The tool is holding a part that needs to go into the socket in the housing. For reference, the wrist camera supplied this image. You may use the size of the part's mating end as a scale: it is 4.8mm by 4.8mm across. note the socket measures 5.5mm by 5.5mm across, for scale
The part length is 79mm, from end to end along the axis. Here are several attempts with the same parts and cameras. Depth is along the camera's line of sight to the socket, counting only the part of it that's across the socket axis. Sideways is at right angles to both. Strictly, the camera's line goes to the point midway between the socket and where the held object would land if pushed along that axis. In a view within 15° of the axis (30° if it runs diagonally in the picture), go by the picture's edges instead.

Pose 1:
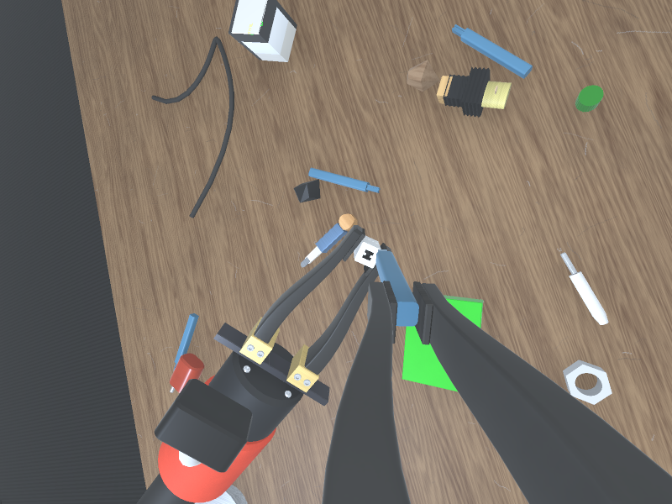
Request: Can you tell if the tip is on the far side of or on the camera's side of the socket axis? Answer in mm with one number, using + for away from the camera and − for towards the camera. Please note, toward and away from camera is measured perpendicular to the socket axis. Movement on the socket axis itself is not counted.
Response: -2.1

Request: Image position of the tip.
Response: (382, 253)

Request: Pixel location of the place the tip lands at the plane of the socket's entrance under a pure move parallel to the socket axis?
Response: (380, 248)

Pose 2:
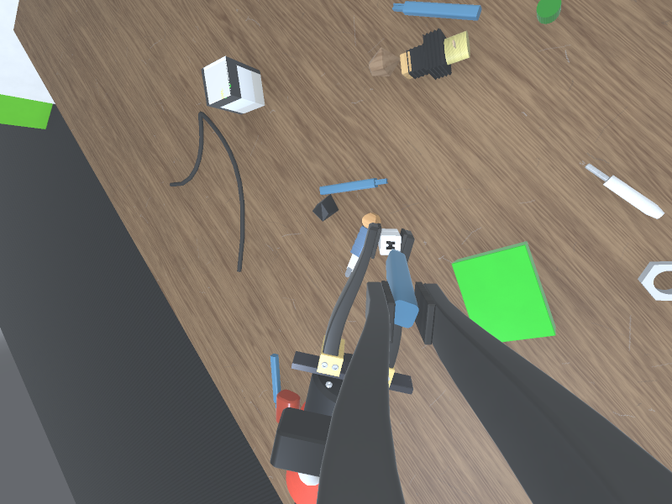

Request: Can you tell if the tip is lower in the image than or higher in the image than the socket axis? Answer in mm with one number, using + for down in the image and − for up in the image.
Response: -1.8

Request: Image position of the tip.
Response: (394, 253)

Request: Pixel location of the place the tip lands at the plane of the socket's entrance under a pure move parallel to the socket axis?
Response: (390, 242)

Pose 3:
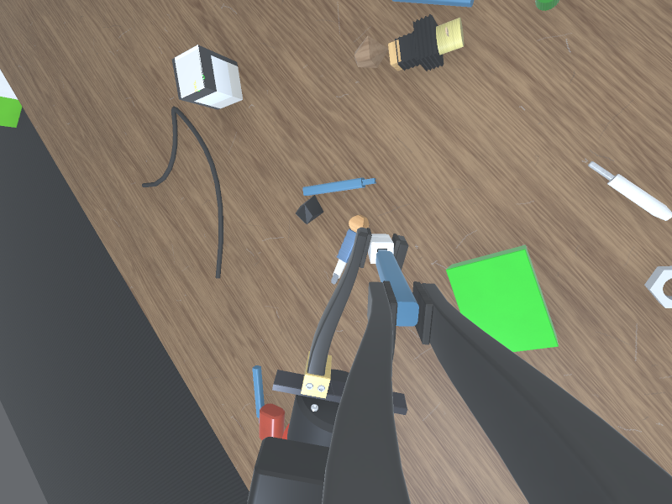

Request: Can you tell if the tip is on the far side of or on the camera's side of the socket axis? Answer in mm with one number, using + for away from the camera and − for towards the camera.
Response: 0.0

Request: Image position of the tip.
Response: (382, 253)

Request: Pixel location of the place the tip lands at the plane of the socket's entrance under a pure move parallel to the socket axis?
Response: (382, 253)

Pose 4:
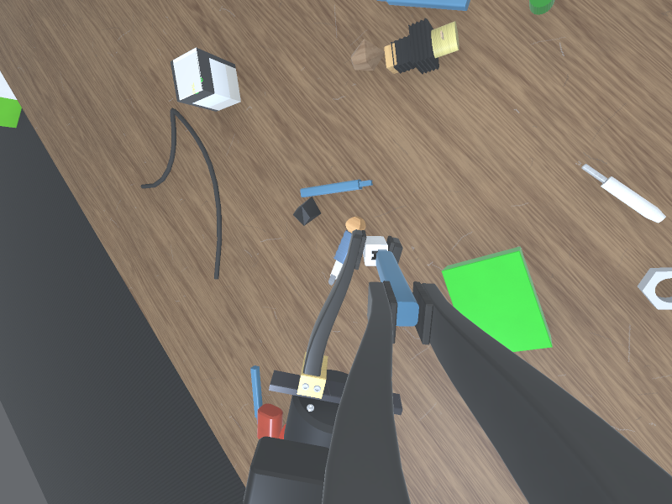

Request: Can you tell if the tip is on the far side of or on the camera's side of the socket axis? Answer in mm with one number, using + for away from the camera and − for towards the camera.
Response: -0.7

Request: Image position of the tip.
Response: (382, 253)

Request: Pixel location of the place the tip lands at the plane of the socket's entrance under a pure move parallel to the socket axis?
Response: (381, 252)

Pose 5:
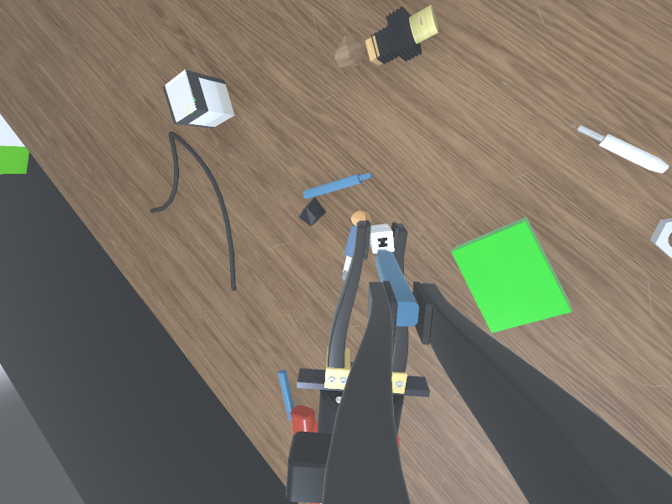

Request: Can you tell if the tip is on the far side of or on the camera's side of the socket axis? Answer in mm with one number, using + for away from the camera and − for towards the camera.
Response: 3.4

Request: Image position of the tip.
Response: (382, 253)

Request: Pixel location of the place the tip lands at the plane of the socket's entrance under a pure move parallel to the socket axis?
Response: (380, 249)
